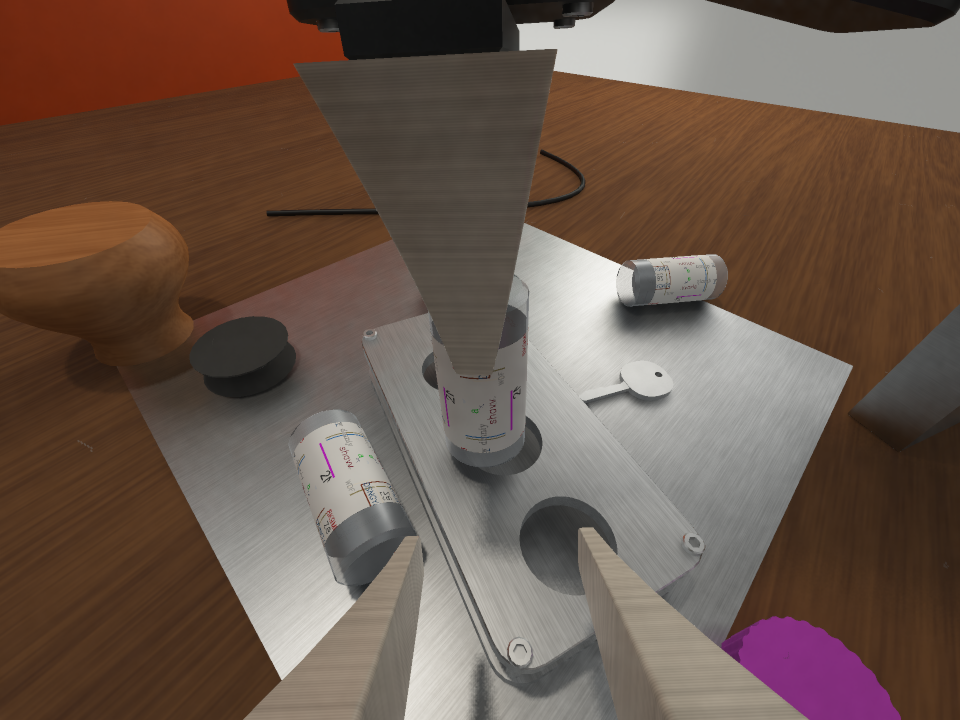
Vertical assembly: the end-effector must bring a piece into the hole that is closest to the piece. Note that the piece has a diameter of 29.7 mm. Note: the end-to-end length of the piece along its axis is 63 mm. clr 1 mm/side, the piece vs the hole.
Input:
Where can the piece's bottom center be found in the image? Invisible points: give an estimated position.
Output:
(485, 439)
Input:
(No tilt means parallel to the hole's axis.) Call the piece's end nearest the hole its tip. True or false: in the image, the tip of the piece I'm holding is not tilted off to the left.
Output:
True
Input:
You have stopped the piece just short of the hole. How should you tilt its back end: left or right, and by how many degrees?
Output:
Right, 4°
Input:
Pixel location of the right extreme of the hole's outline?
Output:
(542, 442)
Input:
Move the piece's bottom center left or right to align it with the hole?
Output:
right
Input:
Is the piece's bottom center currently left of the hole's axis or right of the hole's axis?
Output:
left
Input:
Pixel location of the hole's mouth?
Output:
(502, 439)
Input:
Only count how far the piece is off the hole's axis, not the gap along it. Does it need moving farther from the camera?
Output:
Yes.
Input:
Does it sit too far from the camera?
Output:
No.
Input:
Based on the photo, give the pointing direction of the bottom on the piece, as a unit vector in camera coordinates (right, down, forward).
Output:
[0.04, 0.81, 0.59]
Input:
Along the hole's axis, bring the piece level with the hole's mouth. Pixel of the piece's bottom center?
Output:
(484, 448)
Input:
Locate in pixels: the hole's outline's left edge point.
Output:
(462, 436)
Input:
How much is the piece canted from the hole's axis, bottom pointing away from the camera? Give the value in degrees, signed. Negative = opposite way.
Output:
-8
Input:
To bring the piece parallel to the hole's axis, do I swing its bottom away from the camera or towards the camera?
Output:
away
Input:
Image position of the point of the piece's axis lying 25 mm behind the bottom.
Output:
(482, 388)
